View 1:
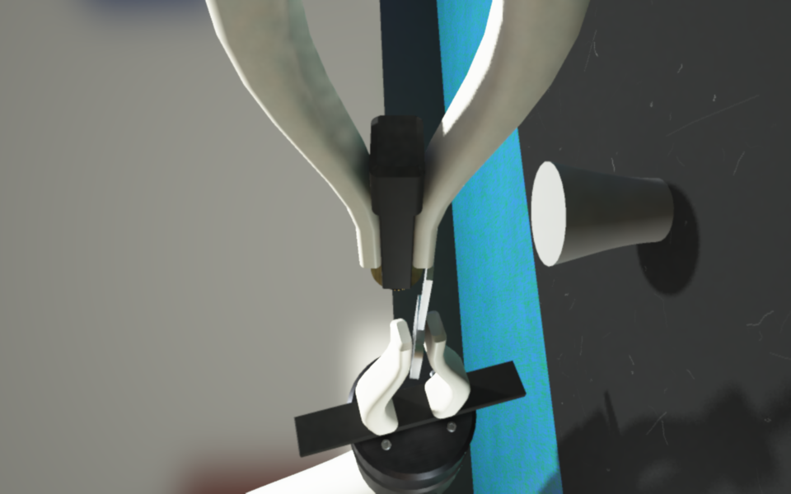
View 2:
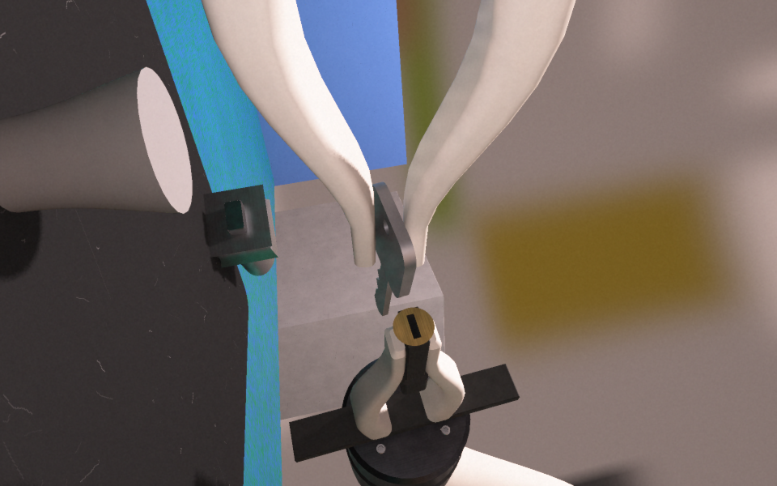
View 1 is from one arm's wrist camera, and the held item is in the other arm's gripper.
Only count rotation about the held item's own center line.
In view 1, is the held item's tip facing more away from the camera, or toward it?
toward
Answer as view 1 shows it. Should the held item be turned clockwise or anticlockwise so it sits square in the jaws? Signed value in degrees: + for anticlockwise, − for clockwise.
20
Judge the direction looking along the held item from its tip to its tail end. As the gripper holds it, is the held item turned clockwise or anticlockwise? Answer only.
clockwise
